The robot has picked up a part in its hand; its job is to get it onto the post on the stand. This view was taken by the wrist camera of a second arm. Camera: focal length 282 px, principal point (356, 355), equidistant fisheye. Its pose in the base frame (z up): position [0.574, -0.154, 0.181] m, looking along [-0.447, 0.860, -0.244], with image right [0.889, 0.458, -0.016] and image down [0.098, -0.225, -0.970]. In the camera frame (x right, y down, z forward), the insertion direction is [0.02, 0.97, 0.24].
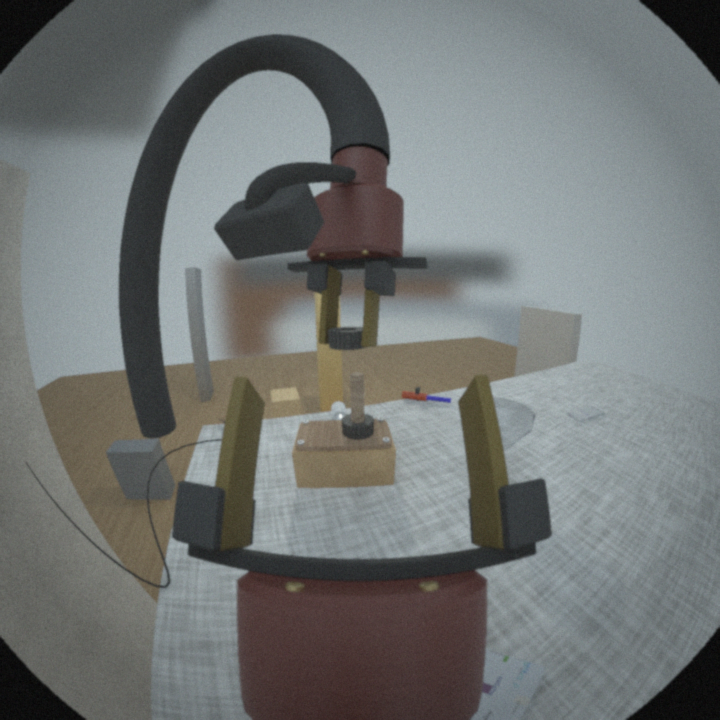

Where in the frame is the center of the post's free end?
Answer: (357, 373)
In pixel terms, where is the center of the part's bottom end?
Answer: (348, 346)
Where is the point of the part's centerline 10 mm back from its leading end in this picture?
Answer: (347, 333)
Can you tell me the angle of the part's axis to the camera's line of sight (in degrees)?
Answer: 78 deg
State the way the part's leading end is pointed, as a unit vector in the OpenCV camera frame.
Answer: [0.03, 0.97, 0.24]
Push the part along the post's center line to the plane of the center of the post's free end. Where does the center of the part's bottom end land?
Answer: (349, 381)
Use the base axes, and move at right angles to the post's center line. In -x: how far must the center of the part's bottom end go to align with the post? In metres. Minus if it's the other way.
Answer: 0.0026
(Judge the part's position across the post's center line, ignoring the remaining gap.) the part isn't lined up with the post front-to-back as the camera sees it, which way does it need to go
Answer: back, away from the camera
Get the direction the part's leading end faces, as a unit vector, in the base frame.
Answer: [0.01, 0.00, -1.00]
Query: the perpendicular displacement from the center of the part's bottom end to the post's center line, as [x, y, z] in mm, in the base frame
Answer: [-2.6, 19.3, 0.0]
